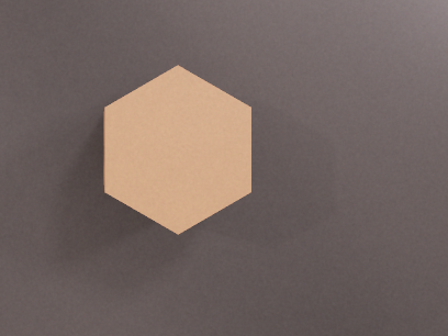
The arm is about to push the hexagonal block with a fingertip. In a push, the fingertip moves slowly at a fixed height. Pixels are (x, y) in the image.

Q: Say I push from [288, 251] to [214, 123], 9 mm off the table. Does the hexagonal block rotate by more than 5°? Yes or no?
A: Yes
